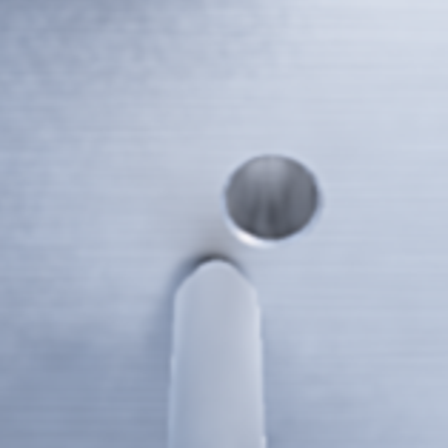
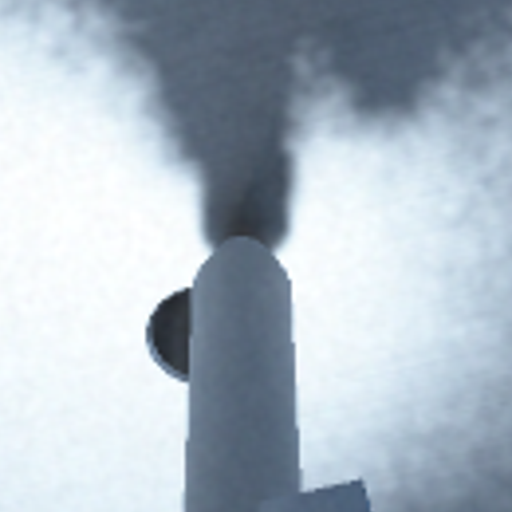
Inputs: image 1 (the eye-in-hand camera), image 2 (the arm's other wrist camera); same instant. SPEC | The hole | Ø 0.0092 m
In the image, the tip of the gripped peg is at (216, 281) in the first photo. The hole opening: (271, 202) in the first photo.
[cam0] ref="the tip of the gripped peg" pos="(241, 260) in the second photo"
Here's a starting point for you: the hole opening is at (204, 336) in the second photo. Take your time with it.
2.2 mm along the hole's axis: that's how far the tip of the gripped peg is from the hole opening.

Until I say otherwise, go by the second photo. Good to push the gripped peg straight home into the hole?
No. Shift the gripped peg 3.1 mm left and 8.9 mm to the far side. Then push it straight in.
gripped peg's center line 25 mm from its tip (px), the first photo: (216, 422)
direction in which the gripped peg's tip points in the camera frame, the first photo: [0.00, -0.44, 0.90]
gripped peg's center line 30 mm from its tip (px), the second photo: (242, 471)
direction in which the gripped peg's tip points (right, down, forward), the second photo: [0.00, -0.44, 0.90]
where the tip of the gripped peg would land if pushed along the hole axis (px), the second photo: (241, 247)
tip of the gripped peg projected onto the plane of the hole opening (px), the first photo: (216, 270)
